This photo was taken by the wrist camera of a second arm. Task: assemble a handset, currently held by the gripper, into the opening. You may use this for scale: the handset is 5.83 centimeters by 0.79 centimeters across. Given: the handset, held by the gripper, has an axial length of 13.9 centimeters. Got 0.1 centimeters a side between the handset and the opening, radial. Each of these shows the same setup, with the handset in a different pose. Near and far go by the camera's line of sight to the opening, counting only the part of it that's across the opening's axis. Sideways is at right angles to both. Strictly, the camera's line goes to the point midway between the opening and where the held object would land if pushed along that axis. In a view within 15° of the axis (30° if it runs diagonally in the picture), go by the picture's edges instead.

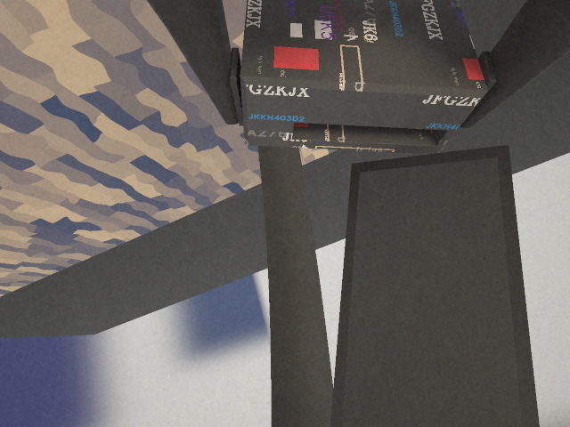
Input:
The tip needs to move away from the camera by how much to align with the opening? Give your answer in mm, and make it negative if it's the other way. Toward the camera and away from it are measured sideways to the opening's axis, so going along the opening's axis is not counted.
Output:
-15.3
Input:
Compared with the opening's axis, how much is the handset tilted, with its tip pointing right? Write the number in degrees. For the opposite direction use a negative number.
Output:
+8.6
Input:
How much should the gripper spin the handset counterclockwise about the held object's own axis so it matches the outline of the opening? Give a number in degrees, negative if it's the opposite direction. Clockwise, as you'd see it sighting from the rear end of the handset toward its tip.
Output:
-30.3
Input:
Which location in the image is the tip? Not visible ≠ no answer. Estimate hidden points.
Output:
(423, 159)
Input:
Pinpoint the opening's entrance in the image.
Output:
(368, 135)

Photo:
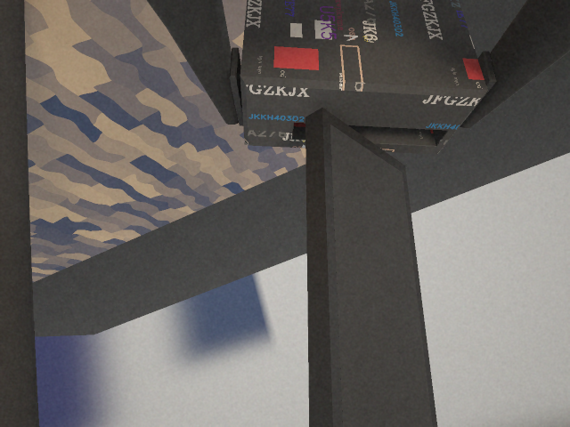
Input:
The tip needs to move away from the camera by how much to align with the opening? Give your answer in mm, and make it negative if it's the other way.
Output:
-1.9
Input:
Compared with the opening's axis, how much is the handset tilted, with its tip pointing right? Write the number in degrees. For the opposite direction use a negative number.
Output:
+1.5
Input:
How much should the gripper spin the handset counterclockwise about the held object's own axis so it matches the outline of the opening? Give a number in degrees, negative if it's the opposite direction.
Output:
+41.0
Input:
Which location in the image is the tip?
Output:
(361, 143)
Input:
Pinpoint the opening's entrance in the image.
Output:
(368, 135)

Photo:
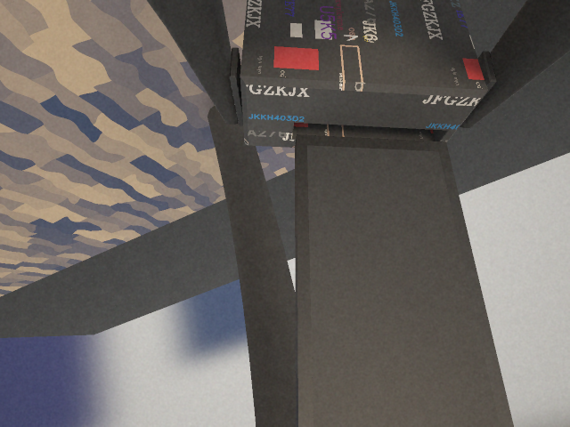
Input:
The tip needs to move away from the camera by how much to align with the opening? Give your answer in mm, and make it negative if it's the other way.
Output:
0.0
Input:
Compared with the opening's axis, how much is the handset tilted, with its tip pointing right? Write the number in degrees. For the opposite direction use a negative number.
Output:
0.0
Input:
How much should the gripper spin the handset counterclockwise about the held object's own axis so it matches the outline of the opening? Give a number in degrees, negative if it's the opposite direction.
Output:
0.0
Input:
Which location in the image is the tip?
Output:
(369, 144)
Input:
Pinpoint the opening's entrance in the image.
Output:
(368, 135)

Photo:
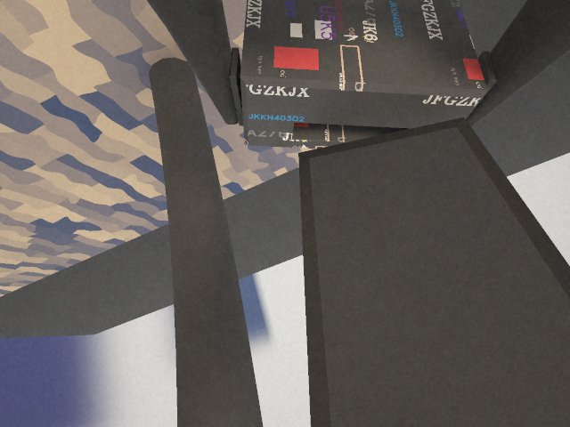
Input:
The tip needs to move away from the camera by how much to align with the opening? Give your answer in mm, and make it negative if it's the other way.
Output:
+7.1
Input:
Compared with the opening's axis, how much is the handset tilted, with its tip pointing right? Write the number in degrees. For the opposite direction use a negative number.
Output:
-5.9
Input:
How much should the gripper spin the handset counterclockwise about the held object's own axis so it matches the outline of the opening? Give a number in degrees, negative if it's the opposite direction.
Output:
-18.6
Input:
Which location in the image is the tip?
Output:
(378, 144)
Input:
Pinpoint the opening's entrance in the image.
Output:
(368, 135)

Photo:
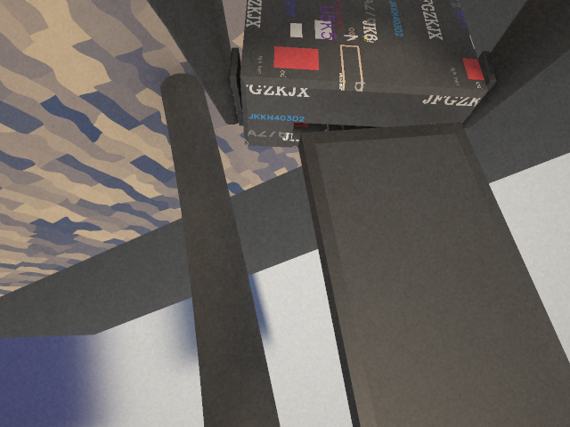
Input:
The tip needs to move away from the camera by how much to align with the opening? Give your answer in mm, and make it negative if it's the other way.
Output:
+11.6
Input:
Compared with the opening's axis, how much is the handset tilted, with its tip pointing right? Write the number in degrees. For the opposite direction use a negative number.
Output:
-8.1
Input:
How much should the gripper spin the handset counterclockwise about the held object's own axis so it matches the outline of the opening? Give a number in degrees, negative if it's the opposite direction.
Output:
+0.9
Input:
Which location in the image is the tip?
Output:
(379, 134)
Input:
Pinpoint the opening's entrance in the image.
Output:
(368, 135)

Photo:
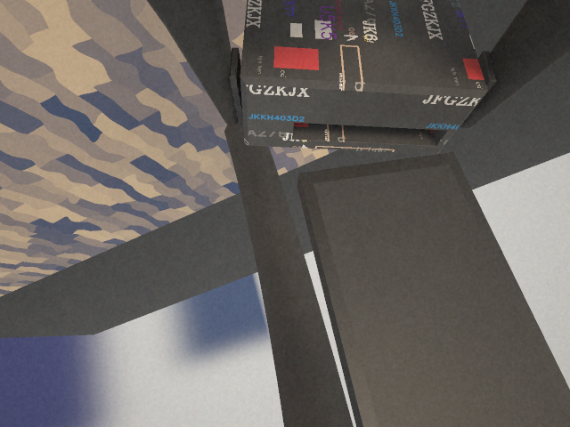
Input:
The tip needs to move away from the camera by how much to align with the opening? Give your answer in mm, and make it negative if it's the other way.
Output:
+4.1
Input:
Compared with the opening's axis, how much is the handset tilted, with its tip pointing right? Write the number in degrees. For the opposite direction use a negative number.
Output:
-11.1
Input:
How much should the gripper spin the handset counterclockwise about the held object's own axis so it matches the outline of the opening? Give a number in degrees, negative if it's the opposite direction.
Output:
0.0
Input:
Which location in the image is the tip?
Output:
(375, 168)
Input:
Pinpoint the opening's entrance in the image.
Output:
(368, 135)

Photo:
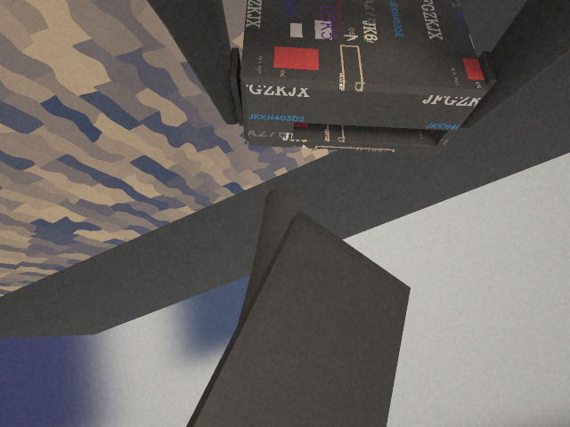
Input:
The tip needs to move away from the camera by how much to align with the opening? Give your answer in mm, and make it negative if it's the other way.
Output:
-26.7
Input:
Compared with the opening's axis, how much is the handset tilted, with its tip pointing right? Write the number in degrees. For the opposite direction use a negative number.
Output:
+16.9
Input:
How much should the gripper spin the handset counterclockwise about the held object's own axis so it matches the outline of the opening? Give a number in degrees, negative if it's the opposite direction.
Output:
+22.2
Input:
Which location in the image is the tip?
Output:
(351, 253)
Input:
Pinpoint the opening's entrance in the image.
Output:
(368, 135)

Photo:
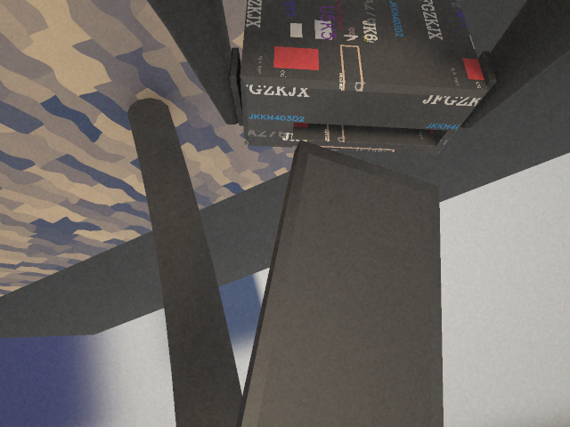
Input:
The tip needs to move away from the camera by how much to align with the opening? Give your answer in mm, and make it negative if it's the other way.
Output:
-3.1
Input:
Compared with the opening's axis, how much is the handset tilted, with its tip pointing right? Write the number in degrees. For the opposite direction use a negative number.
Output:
+9.3
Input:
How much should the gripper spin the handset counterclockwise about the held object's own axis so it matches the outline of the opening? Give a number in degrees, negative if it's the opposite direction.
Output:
+11.9
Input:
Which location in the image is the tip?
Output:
(367, 168)
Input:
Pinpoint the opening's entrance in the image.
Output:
(368, 135)
